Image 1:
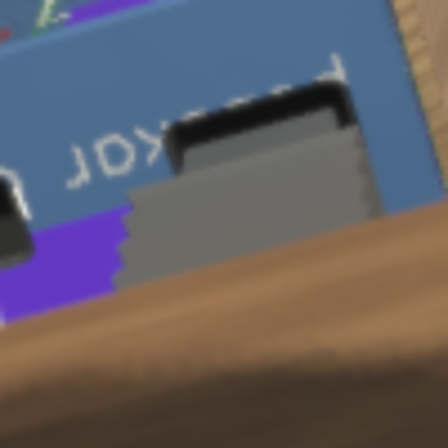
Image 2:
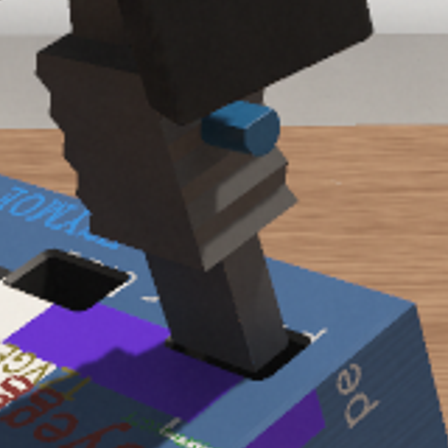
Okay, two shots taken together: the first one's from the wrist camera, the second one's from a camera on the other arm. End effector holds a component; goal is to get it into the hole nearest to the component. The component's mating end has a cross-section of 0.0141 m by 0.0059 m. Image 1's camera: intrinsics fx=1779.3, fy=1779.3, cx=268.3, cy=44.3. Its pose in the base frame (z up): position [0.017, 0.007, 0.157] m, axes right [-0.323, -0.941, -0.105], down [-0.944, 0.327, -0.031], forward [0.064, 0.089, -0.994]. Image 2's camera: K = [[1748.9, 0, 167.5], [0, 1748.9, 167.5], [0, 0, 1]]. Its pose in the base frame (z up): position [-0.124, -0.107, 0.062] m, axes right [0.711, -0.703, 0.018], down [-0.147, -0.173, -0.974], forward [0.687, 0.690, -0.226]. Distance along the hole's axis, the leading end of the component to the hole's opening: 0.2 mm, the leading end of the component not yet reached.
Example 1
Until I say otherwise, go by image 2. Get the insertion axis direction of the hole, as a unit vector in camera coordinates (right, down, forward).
[0.26, 0.85, 0.45]
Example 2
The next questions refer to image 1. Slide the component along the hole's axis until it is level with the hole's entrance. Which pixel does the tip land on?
(268,155)
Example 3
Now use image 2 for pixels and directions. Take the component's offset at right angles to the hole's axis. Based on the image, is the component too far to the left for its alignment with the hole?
Yes
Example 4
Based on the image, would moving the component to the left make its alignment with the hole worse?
Yes
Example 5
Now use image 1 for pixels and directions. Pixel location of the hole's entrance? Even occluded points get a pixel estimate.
(265,146)
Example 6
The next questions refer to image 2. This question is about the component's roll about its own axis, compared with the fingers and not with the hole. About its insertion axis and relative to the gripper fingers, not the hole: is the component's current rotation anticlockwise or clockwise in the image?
anticlockwise
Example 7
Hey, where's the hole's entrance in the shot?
(236,341)
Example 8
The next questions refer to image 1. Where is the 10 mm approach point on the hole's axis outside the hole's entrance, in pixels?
(265,191)
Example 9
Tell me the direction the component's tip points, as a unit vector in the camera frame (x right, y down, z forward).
[0.00, -0.33, 0.94]
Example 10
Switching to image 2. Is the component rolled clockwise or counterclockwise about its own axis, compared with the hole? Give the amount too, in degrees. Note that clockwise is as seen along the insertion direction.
0°
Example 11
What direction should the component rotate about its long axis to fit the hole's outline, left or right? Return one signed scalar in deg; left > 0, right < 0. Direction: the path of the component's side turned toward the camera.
0
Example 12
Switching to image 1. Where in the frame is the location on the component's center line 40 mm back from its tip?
(269,377)
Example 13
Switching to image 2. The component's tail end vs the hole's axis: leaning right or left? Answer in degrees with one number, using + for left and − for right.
0
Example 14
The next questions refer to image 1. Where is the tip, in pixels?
(268,155)
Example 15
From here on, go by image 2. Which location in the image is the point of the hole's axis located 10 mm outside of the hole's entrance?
(214,270)
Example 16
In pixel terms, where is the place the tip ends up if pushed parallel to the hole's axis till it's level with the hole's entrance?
(230,345)
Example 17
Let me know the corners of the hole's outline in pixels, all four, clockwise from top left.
(166,342), (212,307), (307,340), (261,378)
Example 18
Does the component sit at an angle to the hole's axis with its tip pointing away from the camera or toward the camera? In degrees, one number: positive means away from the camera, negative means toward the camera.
0
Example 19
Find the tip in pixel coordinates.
(230,344)
